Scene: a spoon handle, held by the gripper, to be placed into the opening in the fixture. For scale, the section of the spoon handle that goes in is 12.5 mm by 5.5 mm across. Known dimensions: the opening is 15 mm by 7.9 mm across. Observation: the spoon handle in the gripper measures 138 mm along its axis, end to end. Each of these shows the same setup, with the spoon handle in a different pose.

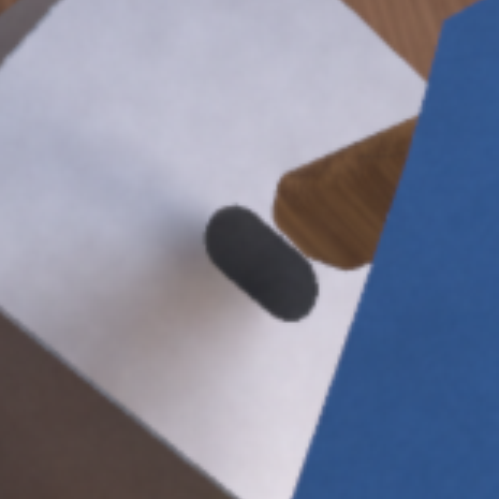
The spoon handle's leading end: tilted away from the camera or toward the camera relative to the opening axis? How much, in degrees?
0°
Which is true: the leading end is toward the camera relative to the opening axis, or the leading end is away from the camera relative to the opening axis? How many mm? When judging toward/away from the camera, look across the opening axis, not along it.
away, 0.9 mm
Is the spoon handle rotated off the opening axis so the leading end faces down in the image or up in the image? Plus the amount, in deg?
up, 3°

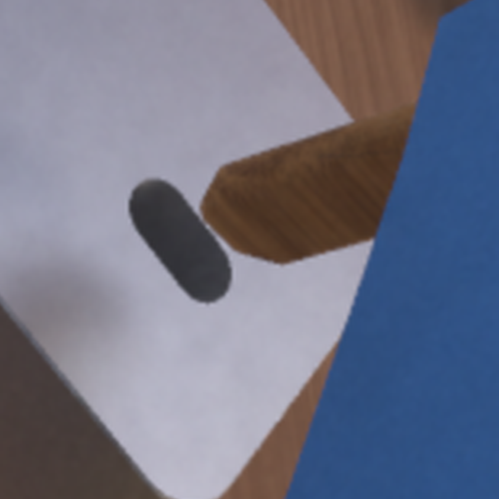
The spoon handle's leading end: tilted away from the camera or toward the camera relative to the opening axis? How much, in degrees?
0°
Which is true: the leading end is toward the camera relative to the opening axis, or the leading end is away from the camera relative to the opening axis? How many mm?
toward, 5.6 mm
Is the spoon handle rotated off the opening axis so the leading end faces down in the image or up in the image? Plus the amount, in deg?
up, 9°

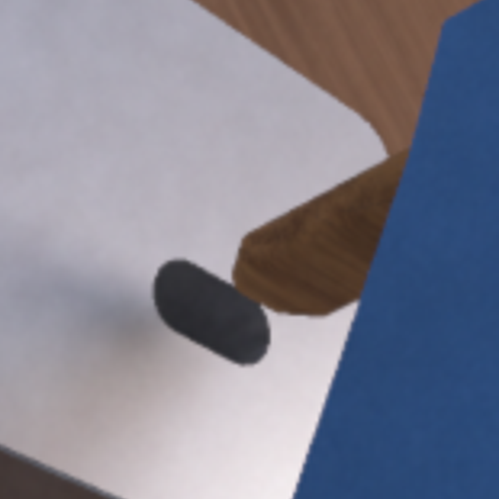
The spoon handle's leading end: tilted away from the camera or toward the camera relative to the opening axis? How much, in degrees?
0°
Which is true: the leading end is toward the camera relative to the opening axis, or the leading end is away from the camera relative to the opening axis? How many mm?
0.0 mm
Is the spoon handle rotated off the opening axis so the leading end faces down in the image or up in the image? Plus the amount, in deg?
0°

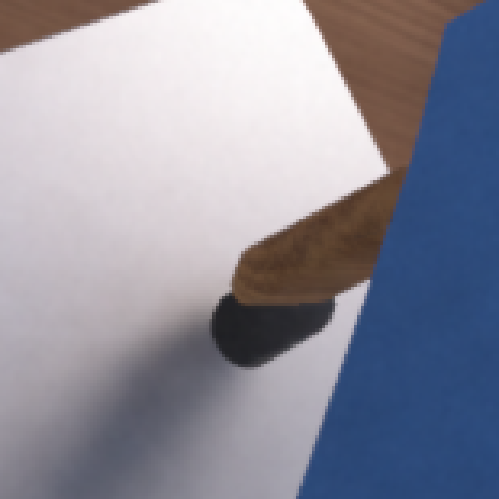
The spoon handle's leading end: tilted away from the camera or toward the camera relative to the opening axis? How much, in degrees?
toward, 14°
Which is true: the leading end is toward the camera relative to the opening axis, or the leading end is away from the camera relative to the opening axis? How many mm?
toward, 2.7 mm
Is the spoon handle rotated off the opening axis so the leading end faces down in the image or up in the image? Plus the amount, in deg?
0°

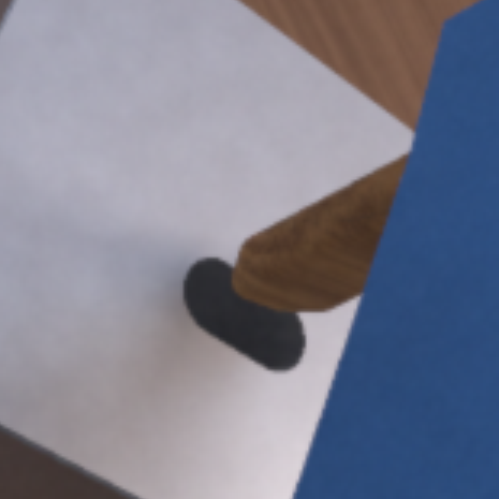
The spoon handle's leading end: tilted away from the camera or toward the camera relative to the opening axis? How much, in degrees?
toward, 1°
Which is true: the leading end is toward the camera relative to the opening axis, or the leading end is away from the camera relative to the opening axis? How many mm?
away, 3.0 mm
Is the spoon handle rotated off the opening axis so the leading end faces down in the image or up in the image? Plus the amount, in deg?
up, 1°

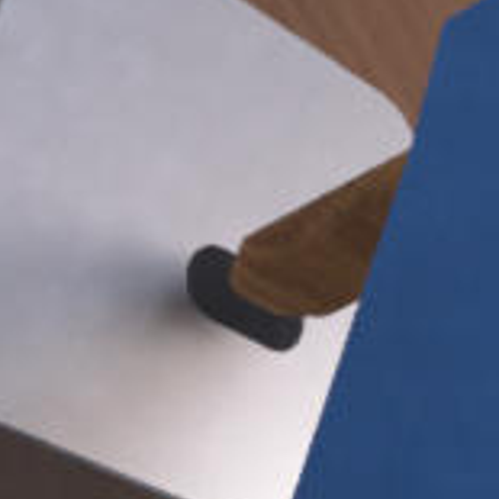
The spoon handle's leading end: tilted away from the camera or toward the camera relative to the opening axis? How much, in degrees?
0°
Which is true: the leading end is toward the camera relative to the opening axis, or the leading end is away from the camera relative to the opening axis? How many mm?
away, 0.1 mm
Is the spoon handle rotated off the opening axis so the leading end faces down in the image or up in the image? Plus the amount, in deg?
0°

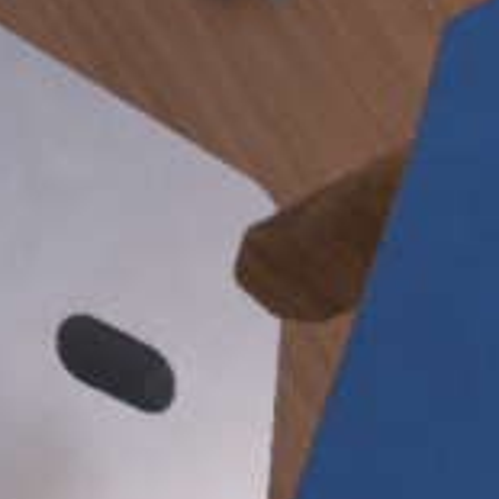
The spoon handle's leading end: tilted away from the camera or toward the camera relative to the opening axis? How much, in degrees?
away, 7°
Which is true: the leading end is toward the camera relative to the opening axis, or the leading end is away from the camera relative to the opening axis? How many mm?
away, 0.4 mm
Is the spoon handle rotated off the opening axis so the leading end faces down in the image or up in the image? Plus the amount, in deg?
up, 6°

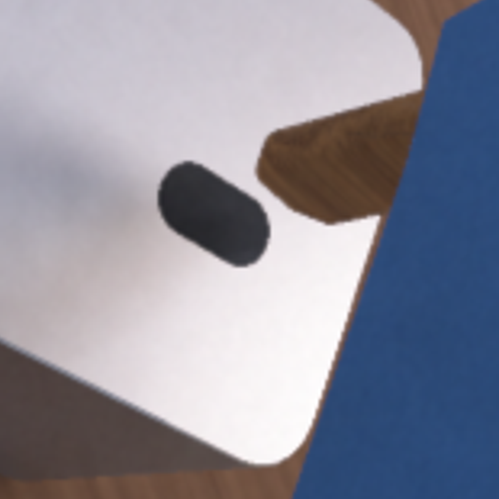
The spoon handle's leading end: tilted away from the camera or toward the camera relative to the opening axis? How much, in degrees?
away, 1°
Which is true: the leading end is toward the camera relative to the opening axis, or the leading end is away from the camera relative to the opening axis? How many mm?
away, 1.2 mm
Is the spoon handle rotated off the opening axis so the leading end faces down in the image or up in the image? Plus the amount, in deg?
0°
